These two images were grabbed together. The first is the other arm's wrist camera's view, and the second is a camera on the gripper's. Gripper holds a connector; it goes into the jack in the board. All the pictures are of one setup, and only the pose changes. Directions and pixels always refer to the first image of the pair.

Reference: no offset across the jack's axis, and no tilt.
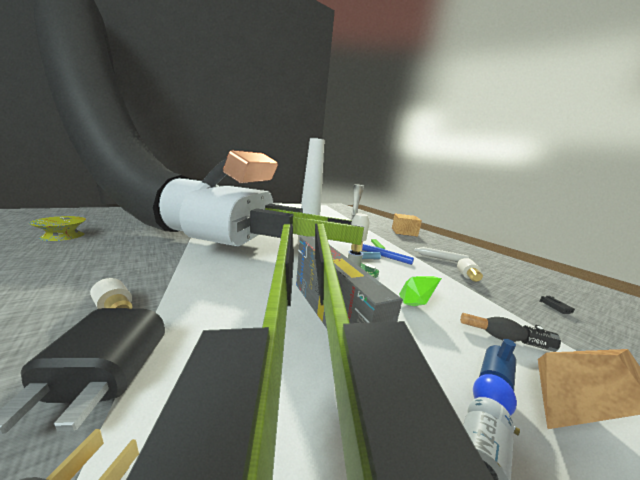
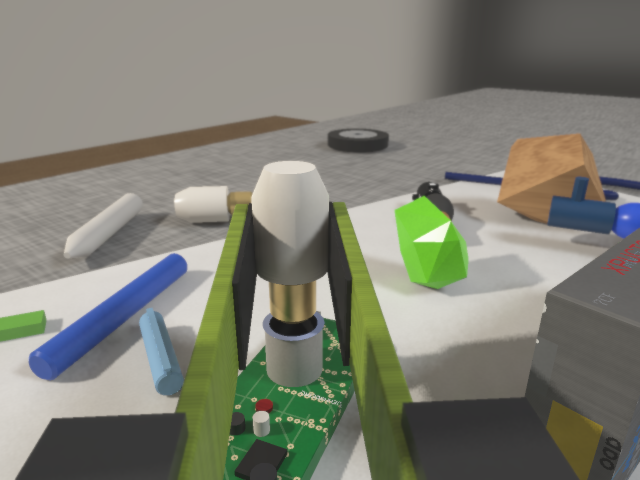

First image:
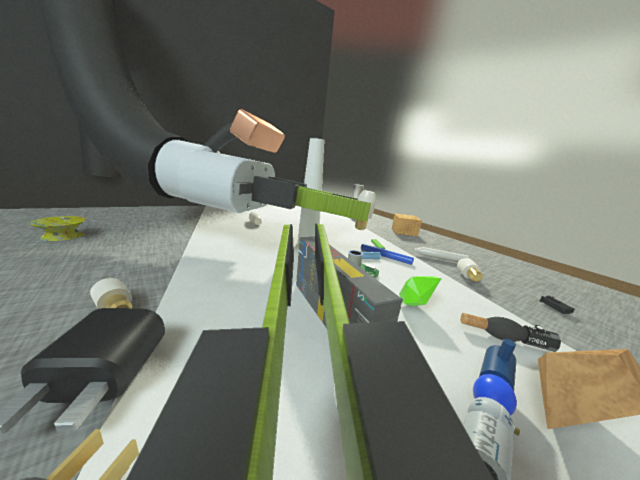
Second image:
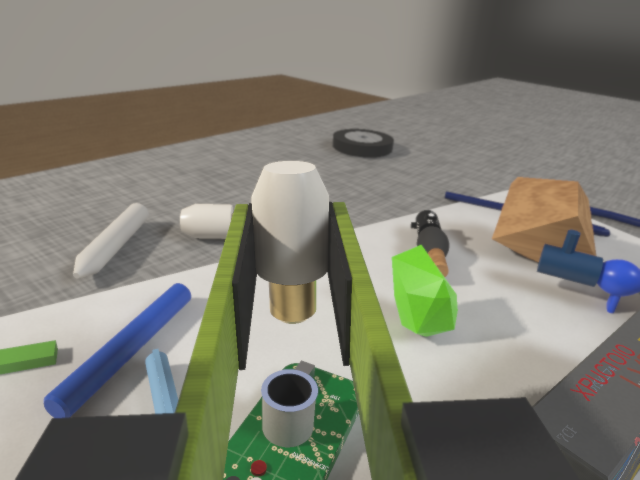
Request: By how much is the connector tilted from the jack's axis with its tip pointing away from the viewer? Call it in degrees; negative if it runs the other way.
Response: -3.4

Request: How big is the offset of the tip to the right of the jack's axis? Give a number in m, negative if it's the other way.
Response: 0.000

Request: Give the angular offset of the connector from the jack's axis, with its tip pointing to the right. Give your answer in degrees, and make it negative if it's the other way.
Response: -4.7
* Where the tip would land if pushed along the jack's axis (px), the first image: (355, 252)

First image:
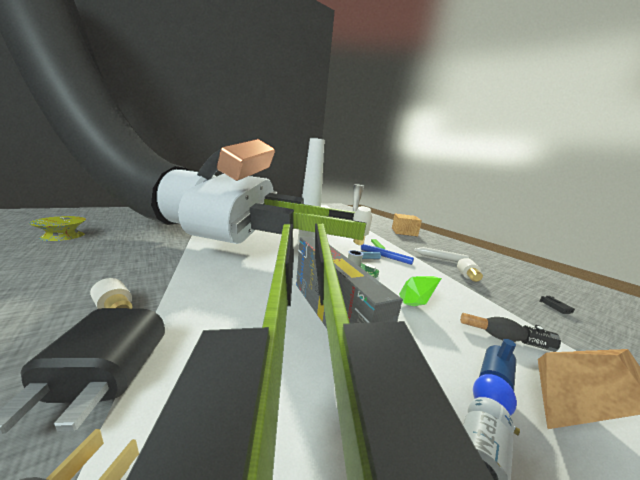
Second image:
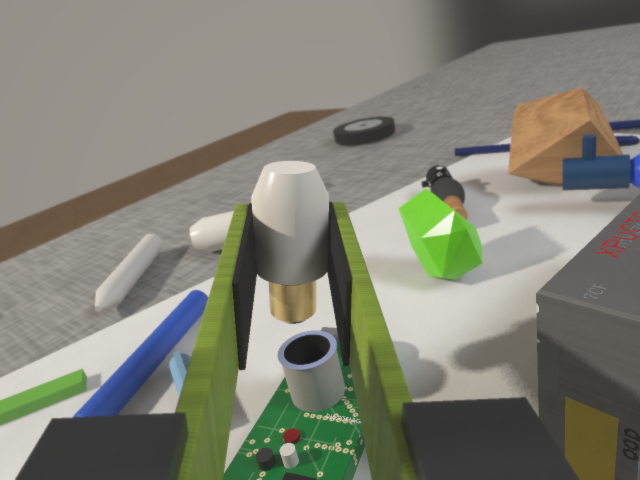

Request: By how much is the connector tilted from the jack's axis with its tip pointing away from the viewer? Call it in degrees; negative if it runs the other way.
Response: 11.7

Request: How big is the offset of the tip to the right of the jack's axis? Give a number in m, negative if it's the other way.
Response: 0.001
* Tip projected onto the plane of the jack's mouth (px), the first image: (356, 252)
